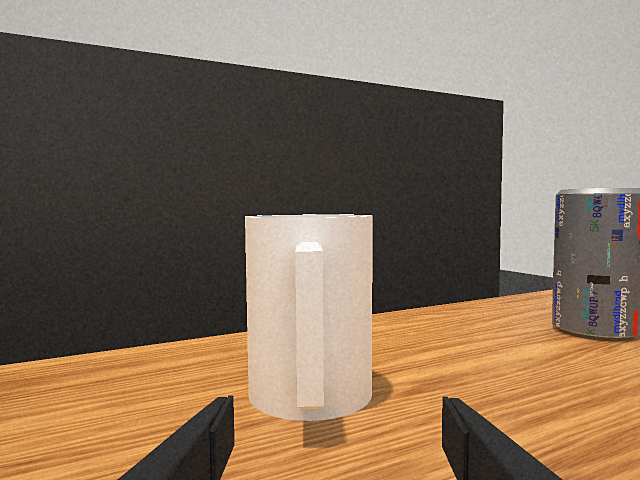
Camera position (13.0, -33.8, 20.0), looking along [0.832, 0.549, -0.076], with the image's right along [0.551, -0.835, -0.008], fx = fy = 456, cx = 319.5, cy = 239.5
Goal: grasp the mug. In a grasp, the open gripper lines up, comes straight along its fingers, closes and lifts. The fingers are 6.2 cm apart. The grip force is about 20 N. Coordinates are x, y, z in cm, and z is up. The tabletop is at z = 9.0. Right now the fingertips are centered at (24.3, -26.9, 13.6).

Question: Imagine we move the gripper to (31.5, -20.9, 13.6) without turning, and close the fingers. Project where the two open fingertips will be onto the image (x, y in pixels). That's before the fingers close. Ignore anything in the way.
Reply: (247, 334) and (370, 334)

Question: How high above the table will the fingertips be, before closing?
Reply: 4.6 cm

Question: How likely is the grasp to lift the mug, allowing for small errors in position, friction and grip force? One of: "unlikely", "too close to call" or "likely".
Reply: likely

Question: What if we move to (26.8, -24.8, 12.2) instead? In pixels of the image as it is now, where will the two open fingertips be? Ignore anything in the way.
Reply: (241, 414) and (408, 415)

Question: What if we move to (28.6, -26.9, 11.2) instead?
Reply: (315, 435) and (478, 436)

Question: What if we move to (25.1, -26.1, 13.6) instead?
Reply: (234, 404) and (426, 405)

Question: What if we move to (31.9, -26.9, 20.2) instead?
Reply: (356, 201) and (502, 200)

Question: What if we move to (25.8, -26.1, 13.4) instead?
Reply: (247, 403) and (431, 404)

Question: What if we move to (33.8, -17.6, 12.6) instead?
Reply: (233, 332) and (338, 332)

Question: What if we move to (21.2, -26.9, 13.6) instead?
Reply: (145, 469) and (399, 472)
